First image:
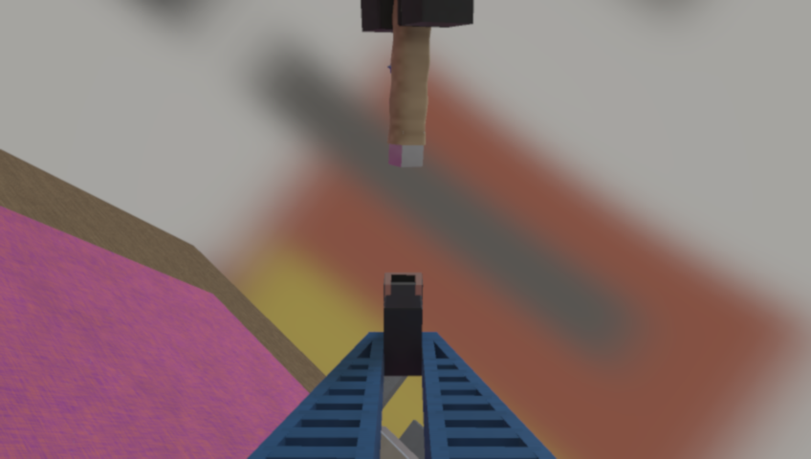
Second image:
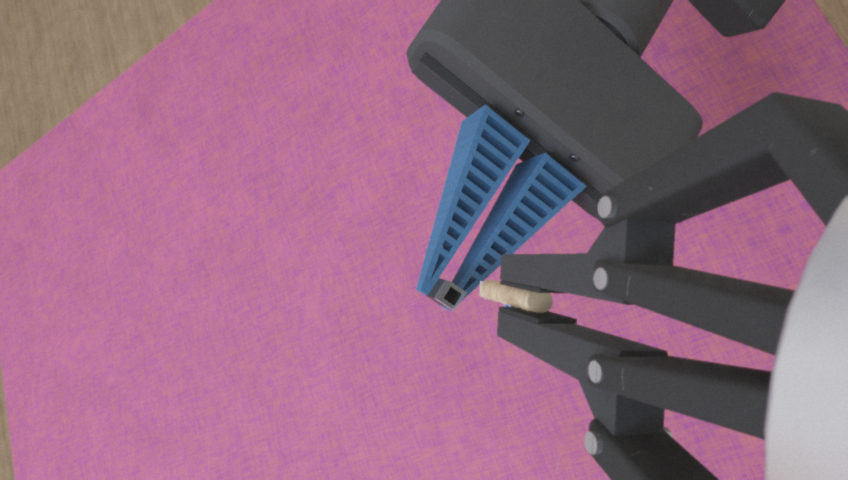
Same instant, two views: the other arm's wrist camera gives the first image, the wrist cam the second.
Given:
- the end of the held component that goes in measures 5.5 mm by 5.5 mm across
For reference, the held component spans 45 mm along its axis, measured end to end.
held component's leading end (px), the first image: [405, 165]
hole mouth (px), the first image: [403, 278]
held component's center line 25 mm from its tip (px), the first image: [411, 49]
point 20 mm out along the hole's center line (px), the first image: [403, 198]
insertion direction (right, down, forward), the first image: [-0.01, 0.97, 0.23]
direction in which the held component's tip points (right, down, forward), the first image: [-0.05, 0.98, 0.22]
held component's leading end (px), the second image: [486, 288]
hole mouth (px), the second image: [452, 296]
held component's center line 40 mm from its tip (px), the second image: [532, 299]
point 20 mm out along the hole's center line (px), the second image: [469, 301]
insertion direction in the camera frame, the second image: [-0.29, -0.02, 0.96]
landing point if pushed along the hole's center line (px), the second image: [460, 282]
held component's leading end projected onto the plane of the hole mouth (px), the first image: [404, 287]

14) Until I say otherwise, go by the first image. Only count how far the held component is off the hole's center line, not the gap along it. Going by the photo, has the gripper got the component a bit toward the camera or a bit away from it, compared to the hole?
A bit toward the camera, 6.8 mm.

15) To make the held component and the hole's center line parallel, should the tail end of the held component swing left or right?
left

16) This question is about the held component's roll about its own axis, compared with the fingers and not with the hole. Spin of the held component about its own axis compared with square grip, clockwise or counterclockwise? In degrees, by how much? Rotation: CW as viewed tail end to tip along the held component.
counterclockwise, 1°

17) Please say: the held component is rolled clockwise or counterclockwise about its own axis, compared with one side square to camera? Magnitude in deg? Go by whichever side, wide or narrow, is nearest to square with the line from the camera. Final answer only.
counterclockwise, 32°

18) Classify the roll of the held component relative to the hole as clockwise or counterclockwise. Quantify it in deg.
counterclockwise, 32°

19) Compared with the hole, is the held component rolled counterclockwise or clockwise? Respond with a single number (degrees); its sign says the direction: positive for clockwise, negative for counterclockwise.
-32

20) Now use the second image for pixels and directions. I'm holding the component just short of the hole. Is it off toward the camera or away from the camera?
It's off away from the camera.
